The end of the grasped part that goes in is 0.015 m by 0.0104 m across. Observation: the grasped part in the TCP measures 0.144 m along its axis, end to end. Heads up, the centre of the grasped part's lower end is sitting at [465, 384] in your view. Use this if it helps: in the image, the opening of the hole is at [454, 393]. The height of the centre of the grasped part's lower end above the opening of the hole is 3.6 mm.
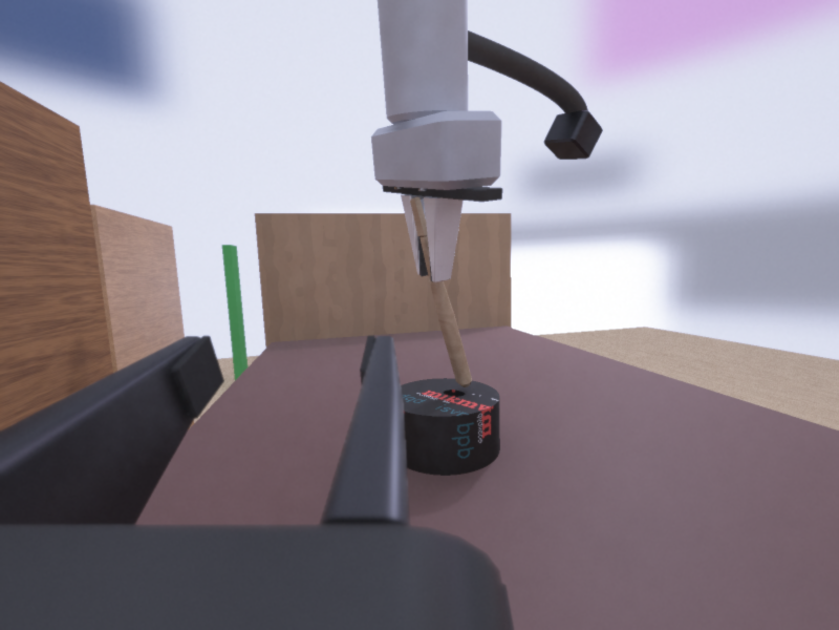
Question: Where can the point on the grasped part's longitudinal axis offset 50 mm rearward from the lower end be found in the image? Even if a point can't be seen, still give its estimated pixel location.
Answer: [449, 326]

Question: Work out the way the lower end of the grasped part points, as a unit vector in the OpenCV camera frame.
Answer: [0.28, 0.91, 0.30]

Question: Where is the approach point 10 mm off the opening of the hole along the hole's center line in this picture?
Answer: [453, 380]

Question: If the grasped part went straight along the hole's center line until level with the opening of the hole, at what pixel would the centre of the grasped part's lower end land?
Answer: [465, 389]

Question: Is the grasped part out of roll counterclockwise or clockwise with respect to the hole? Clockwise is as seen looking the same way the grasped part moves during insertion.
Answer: clockwise

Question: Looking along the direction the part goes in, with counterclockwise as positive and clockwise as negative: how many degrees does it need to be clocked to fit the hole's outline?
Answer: 21°

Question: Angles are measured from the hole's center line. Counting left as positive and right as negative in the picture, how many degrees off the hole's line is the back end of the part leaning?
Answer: 13°

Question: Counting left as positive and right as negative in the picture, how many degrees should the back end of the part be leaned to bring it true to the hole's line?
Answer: -13°

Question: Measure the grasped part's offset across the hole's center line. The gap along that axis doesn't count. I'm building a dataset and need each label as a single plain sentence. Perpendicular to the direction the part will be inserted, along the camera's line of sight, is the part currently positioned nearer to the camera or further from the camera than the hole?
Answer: It is positioned further from the camera.

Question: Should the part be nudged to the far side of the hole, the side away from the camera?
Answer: No

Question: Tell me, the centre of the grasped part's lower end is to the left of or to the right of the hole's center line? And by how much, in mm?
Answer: right, 9 mm

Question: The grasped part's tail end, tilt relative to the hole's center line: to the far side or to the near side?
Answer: near side

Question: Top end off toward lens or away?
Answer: toward
